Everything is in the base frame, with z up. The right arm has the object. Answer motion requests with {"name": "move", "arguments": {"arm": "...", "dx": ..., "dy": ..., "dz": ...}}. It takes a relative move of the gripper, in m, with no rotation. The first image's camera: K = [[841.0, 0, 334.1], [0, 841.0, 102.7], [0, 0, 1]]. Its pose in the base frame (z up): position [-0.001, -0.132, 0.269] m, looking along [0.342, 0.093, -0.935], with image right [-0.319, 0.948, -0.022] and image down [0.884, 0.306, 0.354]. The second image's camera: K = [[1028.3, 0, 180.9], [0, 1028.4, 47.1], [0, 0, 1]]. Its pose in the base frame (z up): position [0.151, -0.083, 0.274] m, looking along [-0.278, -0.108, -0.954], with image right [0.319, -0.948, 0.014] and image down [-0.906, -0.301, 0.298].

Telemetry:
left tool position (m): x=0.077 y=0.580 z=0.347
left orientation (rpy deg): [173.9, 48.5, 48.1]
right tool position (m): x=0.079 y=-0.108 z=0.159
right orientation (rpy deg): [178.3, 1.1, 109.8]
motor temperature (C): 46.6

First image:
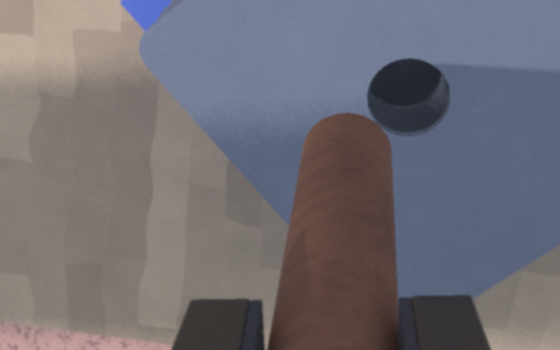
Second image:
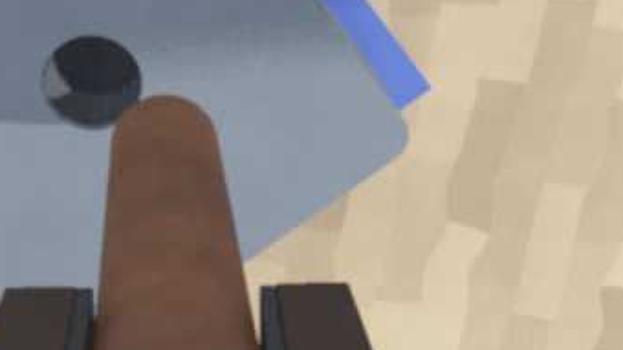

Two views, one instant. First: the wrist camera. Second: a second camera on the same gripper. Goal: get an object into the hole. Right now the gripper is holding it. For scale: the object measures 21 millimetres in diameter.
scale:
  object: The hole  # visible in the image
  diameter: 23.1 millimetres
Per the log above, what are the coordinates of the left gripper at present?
x=0.077 y=0.580 z=0.347

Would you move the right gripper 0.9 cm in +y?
{"name": "move", "arguments": {"arm": "right", "dx": 0.000, "dy": 0.009, "dz": 0.000}}

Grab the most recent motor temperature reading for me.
46.6 C
